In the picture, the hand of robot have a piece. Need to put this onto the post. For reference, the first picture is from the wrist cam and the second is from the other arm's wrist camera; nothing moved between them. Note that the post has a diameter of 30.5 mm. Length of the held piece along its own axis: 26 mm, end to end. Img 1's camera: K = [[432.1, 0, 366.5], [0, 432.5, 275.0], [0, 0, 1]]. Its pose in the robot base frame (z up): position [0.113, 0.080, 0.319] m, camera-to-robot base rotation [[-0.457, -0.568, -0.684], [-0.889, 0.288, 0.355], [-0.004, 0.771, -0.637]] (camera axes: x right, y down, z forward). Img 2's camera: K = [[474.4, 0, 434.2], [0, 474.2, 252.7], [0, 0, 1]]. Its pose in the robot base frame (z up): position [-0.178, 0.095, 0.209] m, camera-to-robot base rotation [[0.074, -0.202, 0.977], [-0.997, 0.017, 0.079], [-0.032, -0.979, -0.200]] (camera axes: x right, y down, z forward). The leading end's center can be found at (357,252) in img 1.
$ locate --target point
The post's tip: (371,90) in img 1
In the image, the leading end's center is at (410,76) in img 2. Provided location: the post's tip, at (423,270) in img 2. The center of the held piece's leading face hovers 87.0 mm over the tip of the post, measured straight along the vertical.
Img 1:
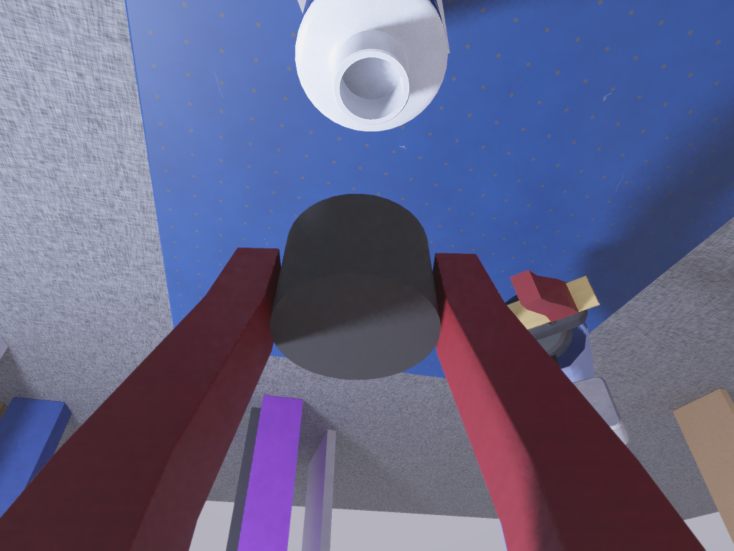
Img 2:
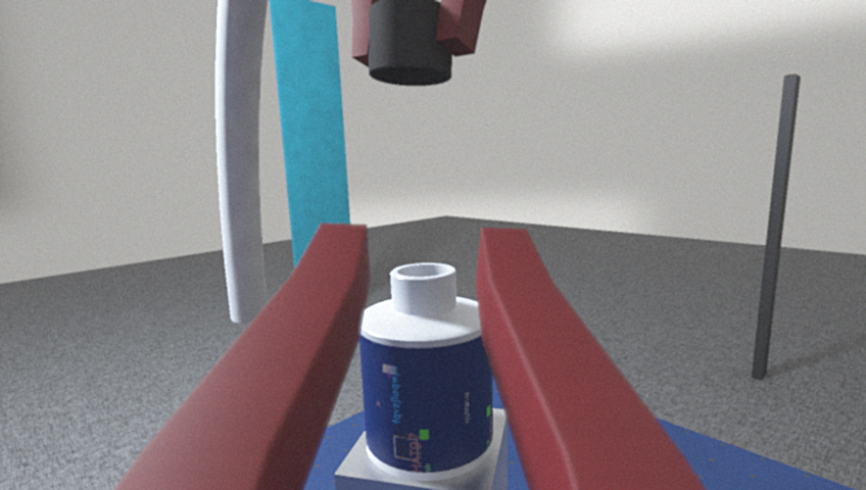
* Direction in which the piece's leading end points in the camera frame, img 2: [-0.02, 0.99, 0.12]
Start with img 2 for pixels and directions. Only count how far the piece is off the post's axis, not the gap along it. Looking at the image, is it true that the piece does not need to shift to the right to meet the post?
No
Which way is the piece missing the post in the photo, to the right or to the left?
It's missing it to the left.
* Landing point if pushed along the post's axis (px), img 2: (418,268)
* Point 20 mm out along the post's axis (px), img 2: (421,228)
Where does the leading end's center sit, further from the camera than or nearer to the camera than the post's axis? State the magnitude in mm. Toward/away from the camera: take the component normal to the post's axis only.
Further, 3.4 mm
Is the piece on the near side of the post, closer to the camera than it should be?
No
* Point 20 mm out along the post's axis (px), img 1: (371,118)
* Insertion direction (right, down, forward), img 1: [0.00, -0.77, 0.64]
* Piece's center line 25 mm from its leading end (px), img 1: (355,329)
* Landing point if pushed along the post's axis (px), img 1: (361,86)
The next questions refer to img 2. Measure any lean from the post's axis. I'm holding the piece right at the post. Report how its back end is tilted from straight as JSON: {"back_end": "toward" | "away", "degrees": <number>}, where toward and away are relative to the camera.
{"back_end": "away", "degrees": 5}
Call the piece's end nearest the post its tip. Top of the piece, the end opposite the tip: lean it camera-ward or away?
Camera-ward
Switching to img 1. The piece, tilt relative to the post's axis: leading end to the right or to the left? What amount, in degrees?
0°
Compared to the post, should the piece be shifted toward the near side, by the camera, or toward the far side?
Toward the far side, 1.5 mm.
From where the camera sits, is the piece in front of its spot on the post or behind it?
in front
